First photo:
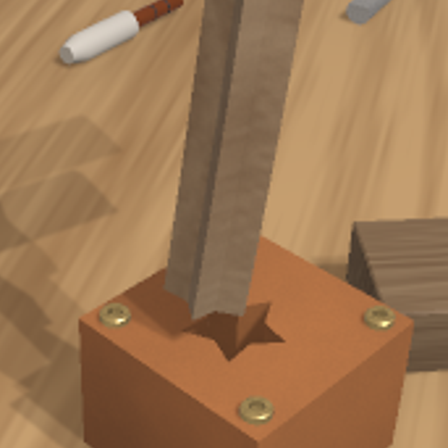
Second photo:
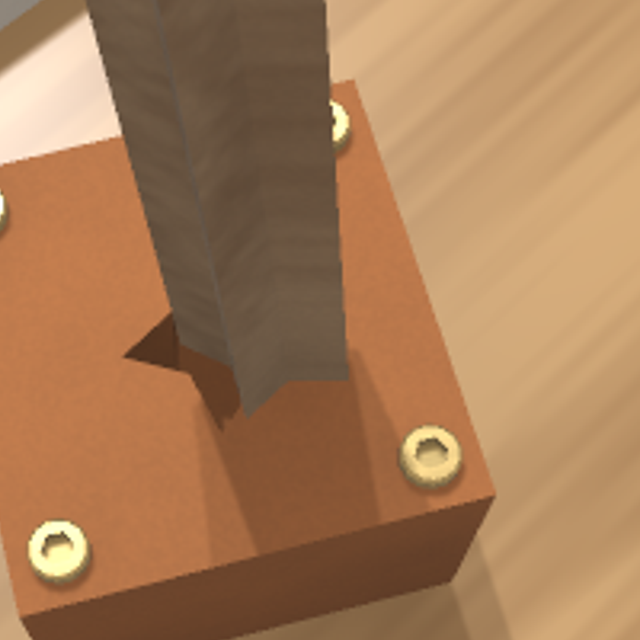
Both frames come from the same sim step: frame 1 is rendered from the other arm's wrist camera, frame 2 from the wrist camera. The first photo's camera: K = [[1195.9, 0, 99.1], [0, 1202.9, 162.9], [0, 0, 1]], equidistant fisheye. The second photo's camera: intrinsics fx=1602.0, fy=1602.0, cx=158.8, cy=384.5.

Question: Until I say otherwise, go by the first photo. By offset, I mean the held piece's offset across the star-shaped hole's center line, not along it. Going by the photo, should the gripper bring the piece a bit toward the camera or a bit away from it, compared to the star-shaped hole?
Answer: A bit toward the camera, 0.7 mm.
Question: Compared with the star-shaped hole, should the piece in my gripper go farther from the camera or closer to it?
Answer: It should go closer to the camera.
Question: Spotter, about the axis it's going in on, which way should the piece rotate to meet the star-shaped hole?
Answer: Counterclockwise
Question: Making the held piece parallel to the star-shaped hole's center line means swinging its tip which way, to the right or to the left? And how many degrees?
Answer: Right, 6 degrees
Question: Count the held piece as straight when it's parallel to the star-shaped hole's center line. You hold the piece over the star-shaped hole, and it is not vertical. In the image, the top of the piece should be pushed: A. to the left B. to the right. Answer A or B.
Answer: A
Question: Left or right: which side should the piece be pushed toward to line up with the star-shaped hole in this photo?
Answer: right
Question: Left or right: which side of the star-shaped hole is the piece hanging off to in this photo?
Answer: left
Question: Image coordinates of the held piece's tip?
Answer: (208, 295)
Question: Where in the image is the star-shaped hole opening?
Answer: (235, 326)
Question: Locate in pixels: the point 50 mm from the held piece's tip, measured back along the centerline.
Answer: (244, 83)
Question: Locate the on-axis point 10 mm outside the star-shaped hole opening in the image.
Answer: (237, 288)
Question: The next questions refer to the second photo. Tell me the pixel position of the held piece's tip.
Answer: (271, 337)
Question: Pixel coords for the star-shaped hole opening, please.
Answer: (227, 330)
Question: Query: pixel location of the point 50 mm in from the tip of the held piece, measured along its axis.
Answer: (224, 44)
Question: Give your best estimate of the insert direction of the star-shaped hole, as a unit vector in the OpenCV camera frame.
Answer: [0.05, 0.36, 0.93]
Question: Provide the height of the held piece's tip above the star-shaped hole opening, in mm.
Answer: 7.4 mm
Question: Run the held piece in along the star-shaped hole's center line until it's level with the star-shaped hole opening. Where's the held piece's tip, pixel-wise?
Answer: (269, 364)
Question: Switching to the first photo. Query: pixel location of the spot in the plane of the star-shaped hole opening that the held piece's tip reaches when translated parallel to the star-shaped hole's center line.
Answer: (207, 322)
